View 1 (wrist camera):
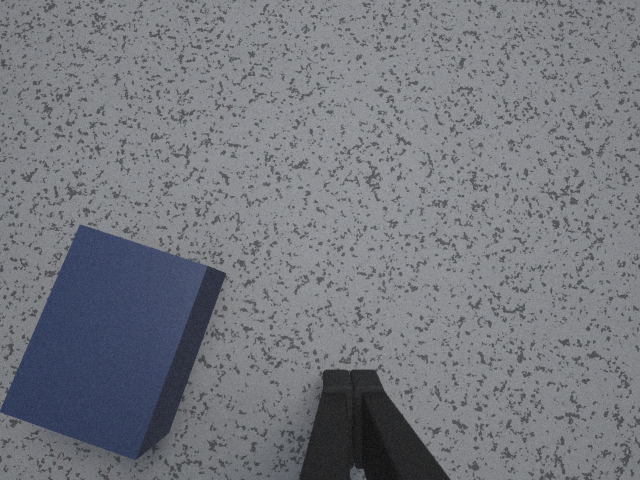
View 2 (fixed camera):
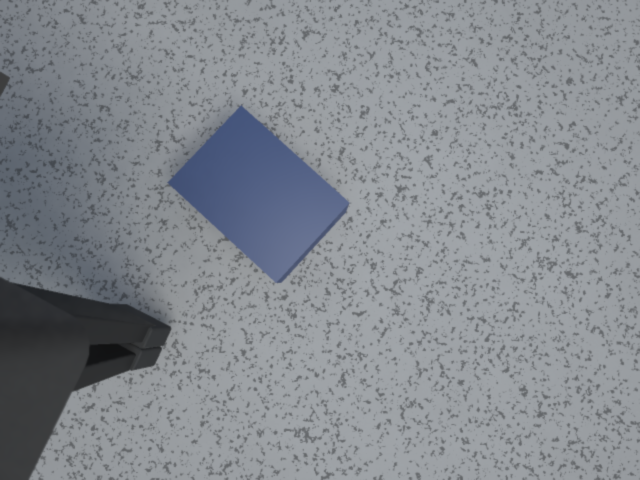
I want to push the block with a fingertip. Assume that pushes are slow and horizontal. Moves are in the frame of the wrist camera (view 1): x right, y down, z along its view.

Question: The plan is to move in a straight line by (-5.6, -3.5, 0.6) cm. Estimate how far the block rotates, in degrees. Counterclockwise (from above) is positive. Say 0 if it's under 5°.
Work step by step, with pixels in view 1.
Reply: The push goes from (349, 405) to (184, 297).
In view 1, it goes mostly left.
The center of mass is at (126, 334). Projected to the push's height, it's at (134, 333).
The push's line passes above the center of mass.
Pushing left, above the center of mass, turns it counterclockwise.
Answer: 23
